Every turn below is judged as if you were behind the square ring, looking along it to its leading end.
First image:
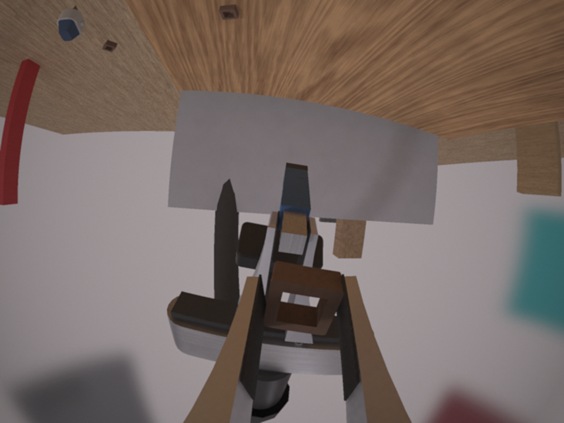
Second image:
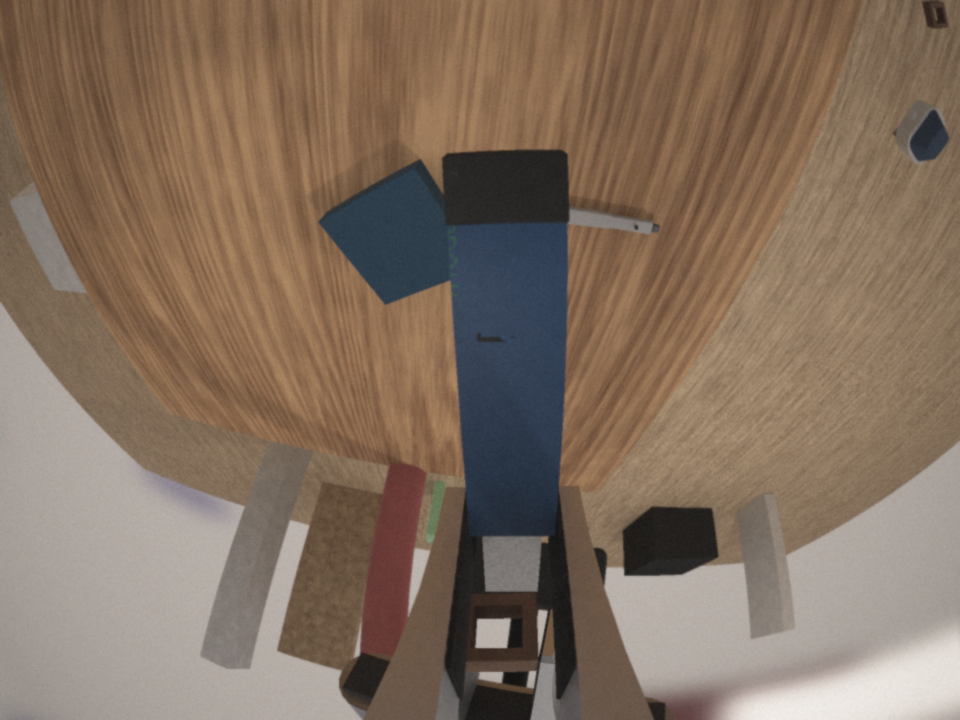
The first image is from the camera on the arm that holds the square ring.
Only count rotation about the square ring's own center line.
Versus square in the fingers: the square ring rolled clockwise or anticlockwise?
Clockwise
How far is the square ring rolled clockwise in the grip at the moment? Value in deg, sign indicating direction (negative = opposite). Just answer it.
+12
